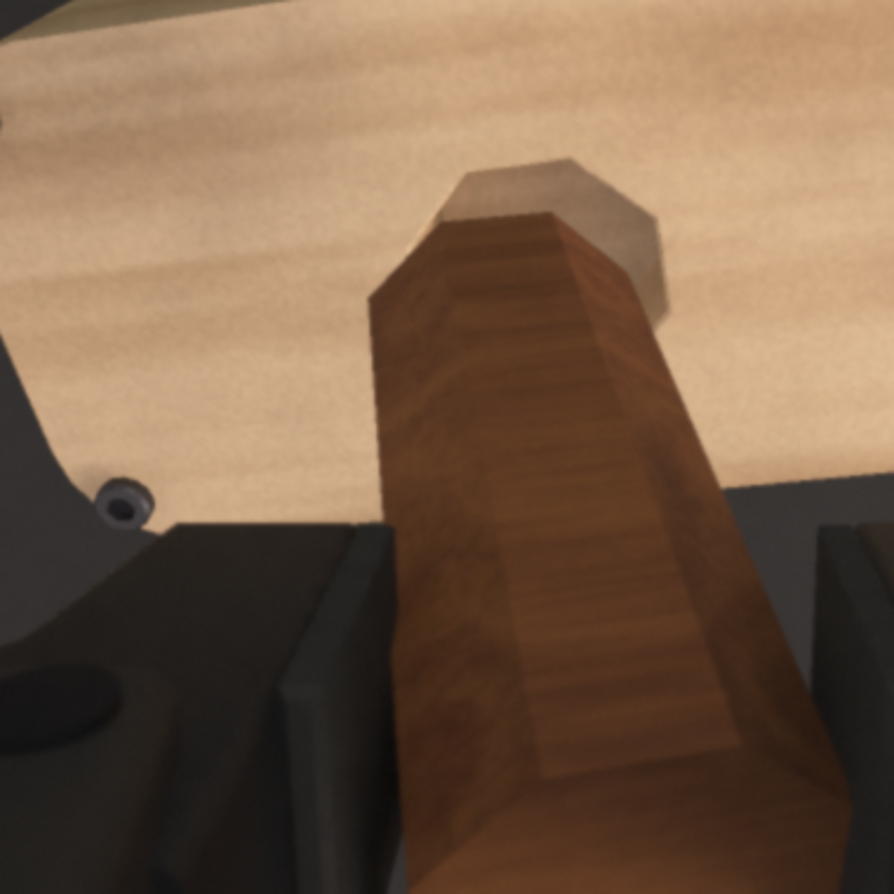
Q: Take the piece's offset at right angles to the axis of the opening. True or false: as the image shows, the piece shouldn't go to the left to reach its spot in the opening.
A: True
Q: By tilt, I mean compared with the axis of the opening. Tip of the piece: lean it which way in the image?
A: Right
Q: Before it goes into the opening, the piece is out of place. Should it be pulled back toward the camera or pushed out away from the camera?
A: Pushed out
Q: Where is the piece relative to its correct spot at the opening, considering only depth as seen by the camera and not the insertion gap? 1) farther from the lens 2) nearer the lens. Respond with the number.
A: 2
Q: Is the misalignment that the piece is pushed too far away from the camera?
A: No
